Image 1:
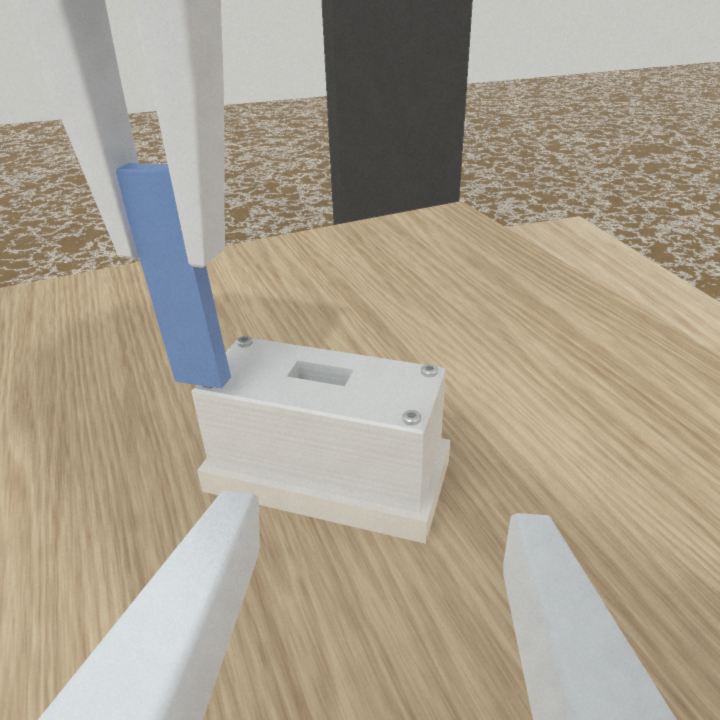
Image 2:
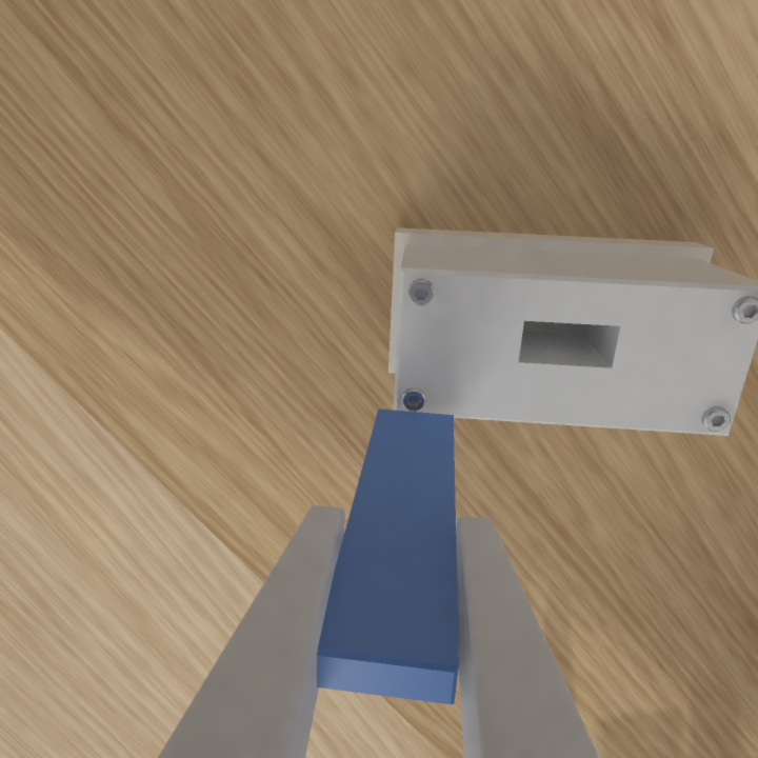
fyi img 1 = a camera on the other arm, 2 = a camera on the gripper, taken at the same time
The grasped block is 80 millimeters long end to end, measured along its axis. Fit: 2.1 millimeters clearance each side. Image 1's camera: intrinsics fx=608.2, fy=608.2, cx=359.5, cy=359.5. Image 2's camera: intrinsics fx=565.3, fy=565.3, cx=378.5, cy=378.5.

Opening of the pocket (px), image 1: (320, 373)
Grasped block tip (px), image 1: (203, 380)
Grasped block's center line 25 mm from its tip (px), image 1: (188, 323)
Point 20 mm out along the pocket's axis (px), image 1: (317, 329)
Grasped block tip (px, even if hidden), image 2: (414, 423)
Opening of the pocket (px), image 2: (568, 344)
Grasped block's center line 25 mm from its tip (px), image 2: (409, 471)
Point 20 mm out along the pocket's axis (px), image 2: (589, 372)
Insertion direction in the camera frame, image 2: [0.07, -0.37, 0.93]
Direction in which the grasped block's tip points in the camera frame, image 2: [0.11, -0.37, 0.92]
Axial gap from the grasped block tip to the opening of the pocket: 5.0 mm
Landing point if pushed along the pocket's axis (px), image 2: (415, 415)
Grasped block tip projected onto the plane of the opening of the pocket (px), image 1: (205, 391)
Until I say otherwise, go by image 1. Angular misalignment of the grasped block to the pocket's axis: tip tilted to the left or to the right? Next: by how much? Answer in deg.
Right, 2°
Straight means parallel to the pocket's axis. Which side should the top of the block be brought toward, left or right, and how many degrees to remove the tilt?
Right, 2°
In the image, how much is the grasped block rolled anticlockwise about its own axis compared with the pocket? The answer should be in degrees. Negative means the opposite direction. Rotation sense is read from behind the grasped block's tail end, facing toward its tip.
0
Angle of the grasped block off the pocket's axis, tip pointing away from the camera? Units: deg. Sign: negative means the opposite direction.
-1
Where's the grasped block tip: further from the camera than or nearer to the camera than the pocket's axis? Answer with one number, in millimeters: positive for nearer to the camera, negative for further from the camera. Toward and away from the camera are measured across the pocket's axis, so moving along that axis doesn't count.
0.9
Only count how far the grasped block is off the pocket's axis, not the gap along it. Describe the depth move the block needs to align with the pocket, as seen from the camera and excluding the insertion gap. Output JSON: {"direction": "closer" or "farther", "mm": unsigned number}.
{"direction": "farther", "mm": 0.9}
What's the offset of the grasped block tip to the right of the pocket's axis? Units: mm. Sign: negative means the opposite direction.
-44.4
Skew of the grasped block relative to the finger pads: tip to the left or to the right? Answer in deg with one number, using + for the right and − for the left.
2
